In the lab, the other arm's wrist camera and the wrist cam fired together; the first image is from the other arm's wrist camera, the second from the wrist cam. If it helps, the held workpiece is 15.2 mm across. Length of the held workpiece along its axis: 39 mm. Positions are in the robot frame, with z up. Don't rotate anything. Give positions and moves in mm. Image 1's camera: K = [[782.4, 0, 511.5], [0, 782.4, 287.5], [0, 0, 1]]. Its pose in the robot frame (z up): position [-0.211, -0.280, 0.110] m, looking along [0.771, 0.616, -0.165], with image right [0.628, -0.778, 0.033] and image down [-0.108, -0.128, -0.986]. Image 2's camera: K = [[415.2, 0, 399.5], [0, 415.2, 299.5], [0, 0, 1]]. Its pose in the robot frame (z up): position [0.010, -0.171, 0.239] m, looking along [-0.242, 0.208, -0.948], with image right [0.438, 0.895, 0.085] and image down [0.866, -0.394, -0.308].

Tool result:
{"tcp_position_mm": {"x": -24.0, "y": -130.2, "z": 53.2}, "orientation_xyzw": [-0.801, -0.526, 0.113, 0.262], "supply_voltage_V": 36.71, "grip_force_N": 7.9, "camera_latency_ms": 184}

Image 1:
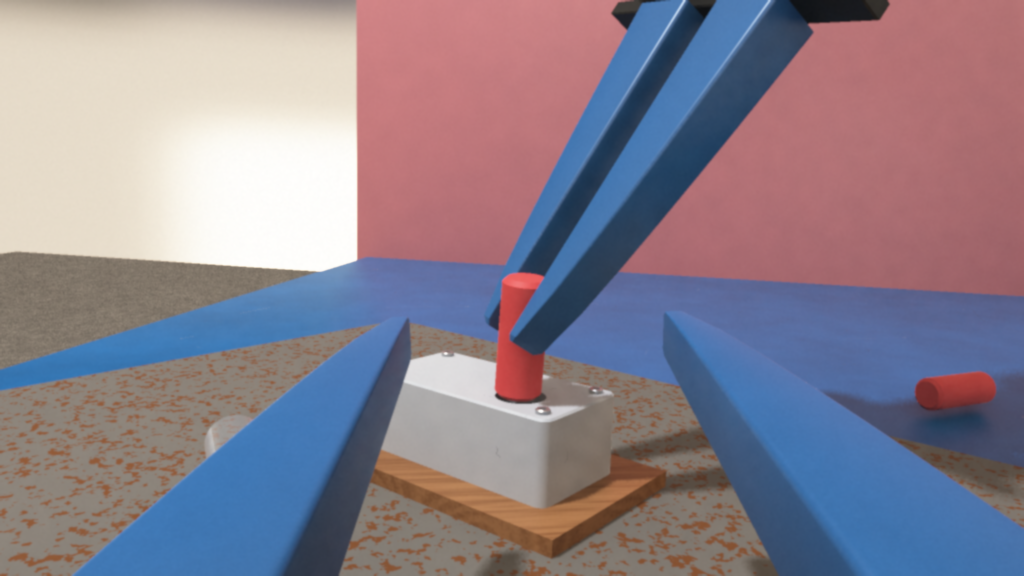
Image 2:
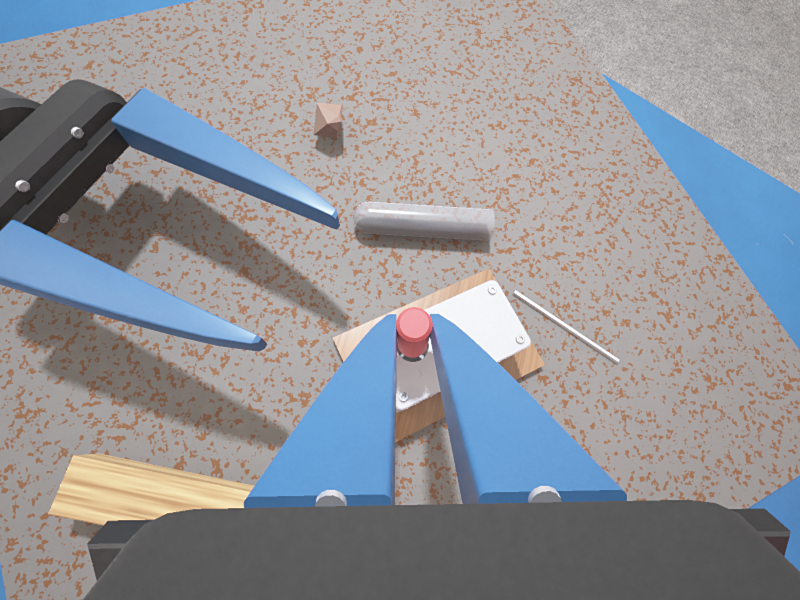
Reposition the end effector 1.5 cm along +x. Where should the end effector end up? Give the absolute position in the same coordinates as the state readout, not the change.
{"x": -9.0, "y": -130.2, "z": 53.2}

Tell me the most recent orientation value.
[-0.801, -0.526, 0.113, 0.262]

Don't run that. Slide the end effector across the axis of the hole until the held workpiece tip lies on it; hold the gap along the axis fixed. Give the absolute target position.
{"x": -23.0, "y": -130.7, "z": 53.2}
